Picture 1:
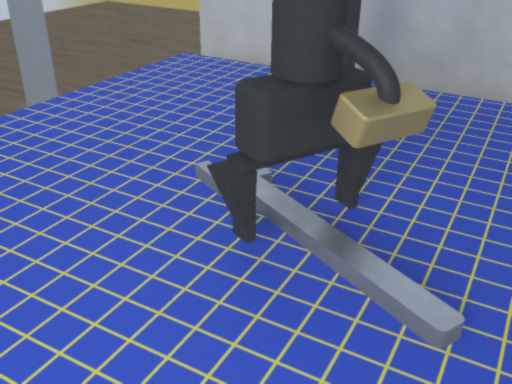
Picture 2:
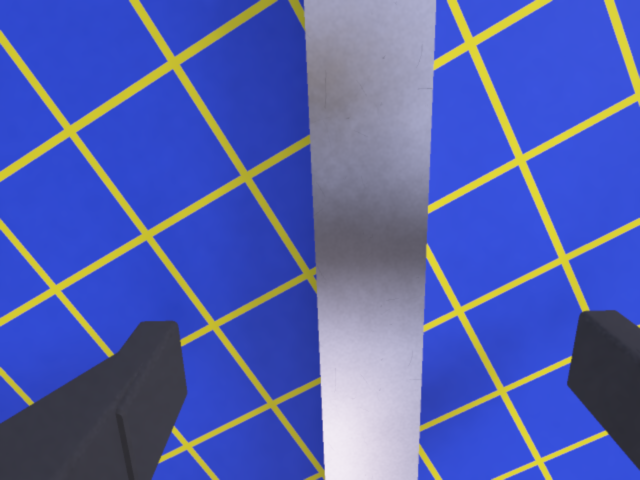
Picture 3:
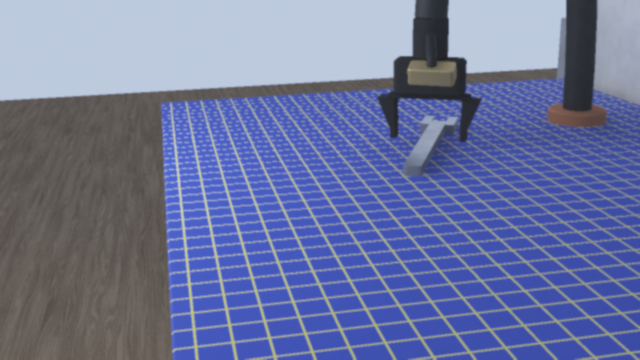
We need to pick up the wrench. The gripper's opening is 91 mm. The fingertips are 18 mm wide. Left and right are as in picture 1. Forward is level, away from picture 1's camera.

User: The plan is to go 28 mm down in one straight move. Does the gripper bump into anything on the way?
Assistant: Yes
